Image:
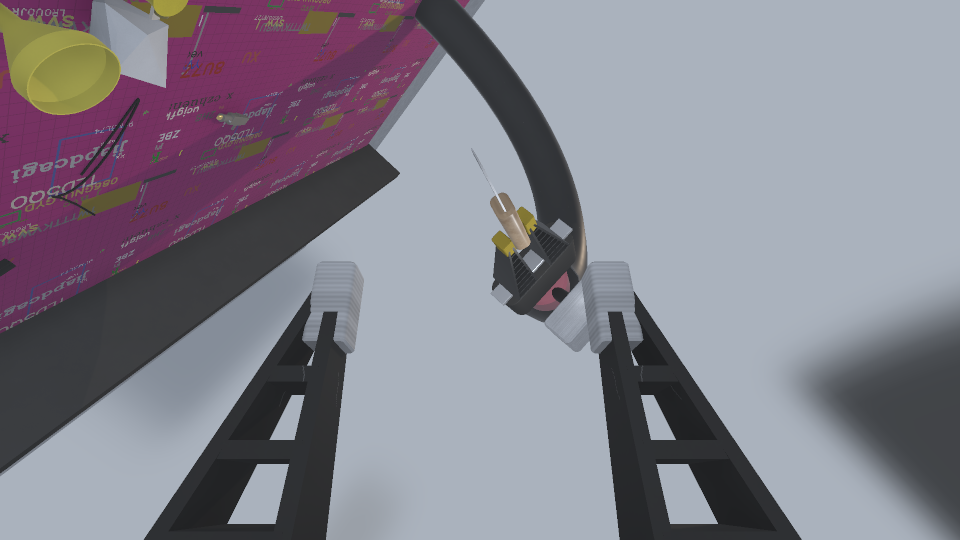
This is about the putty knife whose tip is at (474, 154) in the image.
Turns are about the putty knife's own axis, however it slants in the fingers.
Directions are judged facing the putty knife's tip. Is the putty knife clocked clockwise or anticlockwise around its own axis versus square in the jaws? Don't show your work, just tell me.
clockwise
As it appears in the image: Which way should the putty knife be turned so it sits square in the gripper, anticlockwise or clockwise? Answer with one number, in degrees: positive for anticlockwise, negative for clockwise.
+20
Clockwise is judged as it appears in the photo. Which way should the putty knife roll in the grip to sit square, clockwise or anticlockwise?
anticlockwise
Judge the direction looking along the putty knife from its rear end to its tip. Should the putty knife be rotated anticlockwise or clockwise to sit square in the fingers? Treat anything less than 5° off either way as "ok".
clockwise
